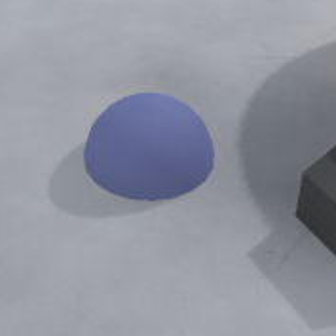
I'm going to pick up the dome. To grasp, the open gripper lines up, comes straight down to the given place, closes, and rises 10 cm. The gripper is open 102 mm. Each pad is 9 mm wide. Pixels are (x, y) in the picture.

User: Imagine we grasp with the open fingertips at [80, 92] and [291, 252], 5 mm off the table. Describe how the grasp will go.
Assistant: It's held firmly, and lifts cleanly.
